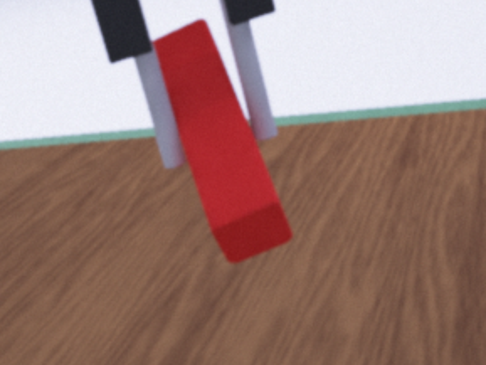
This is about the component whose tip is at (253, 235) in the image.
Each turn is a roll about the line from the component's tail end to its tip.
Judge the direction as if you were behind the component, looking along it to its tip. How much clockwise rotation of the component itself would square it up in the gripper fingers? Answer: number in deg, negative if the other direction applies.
-9.5
